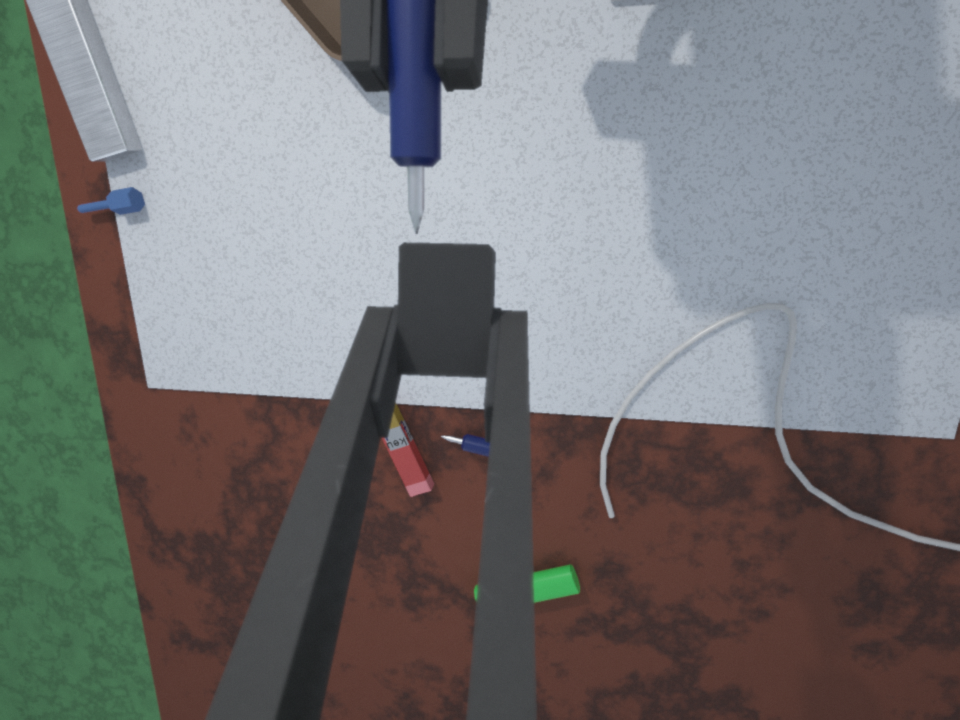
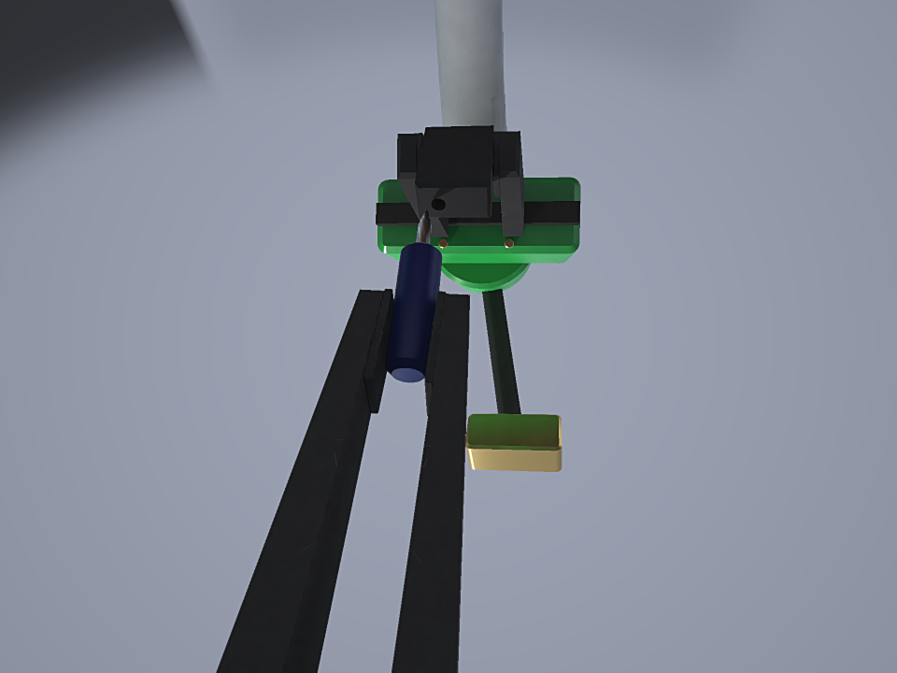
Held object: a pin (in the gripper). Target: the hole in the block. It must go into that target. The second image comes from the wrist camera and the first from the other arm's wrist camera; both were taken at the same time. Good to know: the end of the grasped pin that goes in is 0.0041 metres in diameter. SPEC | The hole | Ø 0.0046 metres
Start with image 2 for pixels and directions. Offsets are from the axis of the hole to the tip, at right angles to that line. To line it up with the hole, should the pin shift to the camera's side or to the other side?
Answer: the camera's side
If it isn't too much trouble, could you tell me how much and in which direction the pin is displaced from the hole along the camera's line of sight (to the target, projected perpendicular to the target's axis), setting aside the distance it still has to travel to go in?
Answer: 1.0 mm away from the camera
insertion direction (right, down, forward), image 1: [-0.03, 0.99, 0.10]
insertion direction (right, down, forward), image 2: [0.08, -0.77, 0.63]
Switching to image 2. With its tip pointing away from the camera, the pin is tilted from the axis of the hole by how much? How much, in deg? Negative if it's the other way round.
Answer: -9
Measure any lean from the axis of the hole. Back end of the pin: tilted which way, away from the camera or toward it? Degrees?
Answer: Away from the camera, 9°
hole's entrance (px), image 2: [438, 204]
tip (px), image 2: [426, 210]
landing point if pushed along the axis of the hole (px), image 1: [416, 244]
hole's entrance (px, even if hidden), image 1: [430, 244]
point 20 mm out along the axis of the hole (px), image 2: [432, 247]
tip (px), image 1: [416, 233]
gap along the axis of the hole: 2.5 mm
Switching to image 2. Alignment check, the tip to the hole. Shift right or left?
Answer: right
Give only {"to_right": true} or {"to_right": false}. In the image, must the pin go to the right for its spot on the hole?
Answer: {"to_right": true}
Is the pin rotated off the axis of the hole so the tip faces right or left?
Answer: left
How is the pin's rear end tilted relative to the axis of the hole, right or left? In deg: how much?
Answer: 2° right
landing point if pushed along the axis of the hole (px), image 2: [427, 205]
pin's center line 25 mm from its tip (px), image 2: [419, 275]
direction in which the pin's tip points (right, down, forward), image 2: [0.07, -0.86, 0.51]
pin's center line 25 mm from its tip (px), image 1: [415, 128]
